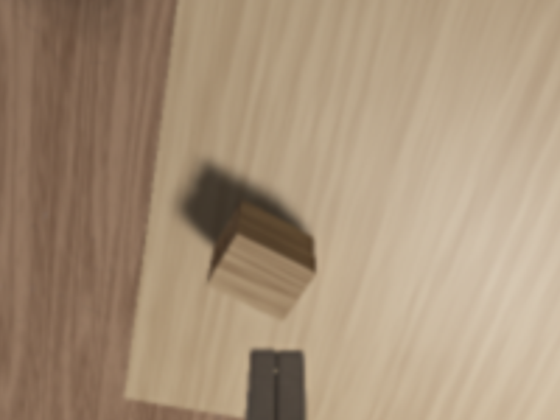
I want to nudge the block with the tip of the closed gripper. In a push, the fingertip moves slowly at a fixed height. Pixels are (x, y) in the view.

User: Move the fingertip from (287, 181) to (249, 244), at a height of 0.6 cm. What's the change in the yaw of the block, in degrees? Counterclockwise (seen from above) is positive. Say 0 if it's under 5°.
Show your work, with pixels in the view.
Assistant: In the view, it goes mostly down.
The center of mass is at (262, 259). Projected to the push's height, it's at (262, 249).
The push's line passes left of the center of mass.
Pushing down, left of the center of mass, turns it counterclockwise.
Answer: 31
